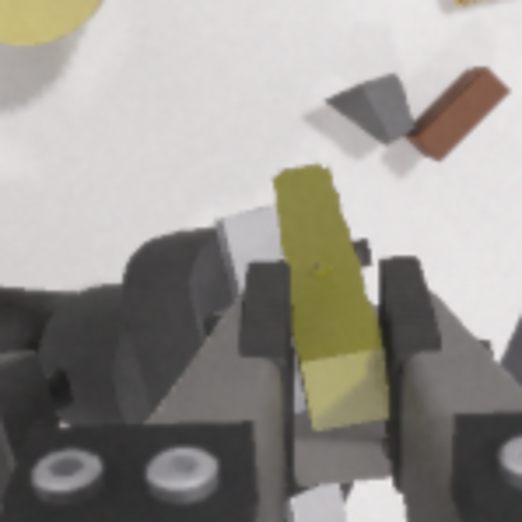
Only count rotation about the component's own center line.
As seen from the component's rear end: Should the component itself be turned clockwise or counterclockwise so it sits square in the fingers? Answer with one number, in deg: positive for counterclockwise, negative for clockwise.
-7
